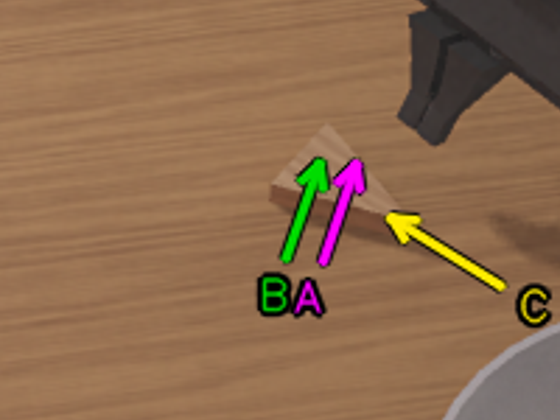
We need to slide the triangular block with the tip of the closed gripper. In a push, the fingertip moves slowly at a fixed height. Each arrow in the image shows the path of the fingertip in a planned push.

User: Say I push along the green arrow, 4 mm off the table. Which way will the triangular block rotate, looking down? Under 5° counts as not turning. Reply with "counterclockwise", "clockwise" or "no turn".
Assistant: clockwise

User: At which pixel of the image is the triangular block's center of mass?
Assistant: (335, 184)

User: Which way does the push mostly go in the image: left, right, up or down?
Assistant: up
